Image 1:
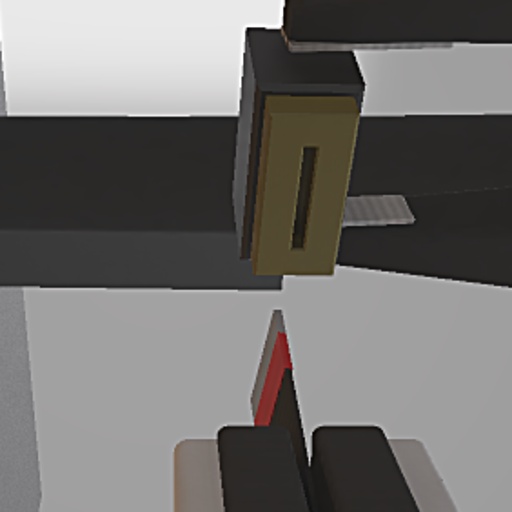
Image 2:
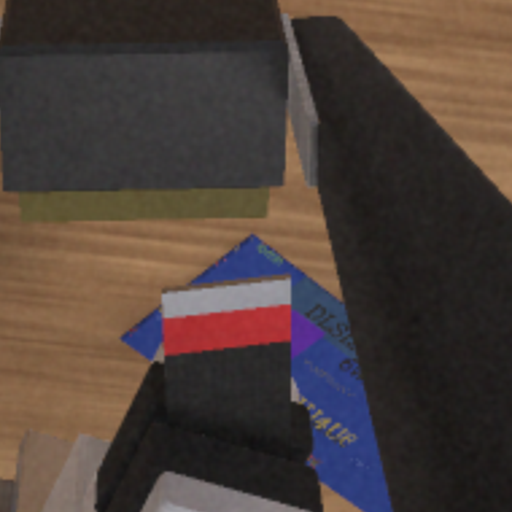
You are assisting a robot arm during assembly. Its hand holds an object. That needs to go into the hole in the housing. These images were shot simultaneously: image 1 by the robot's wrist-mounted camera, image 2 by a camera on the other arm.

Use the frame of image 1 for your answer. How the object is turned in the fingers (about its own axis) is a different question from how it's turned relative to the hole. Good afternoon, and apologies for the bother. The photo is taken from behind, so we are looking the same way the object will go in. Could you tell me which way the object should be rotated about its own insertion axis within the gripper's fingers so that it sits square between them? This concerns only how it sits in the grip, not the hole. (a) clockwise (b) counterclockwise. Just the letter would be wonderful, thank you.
b
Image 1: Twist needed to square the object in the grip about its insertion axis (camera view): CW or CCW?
CCW
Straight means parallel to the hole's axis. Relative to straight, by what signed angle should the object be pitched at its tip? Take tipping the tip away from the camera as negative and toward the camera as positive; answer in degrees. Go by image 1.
-2°
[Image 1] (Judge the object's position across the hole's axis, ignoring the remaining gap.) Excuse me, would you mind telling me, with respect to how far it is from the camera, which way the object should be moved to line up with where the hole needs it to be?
Nearer the camera
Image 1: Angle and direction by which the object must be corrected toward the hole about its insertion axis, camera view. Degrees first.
6° counterclockwise
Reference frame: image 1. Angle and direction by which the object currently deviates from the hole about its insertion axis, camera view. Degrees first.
6° clockwise
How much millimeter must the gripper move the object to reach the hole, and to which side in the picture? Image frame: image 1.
8.7 mm to the right
